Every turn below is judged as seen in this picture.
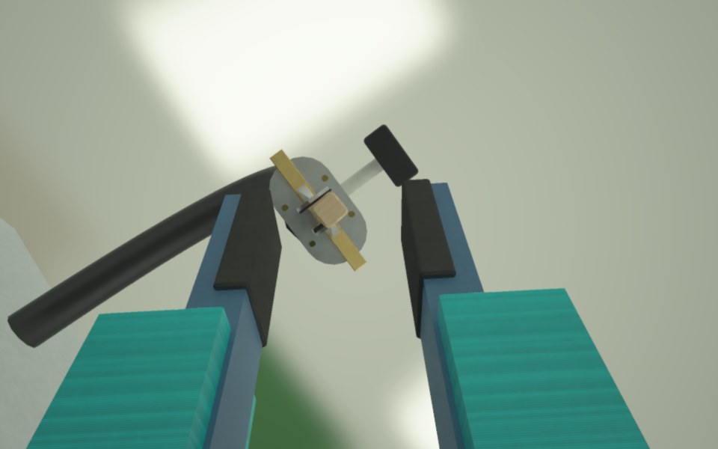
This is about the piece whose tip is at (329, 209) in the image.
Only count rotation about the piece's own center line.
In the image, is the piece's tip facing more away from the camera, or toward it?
toward
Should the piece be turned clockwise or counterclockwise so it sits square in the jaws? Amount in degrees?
4.3° clockwise
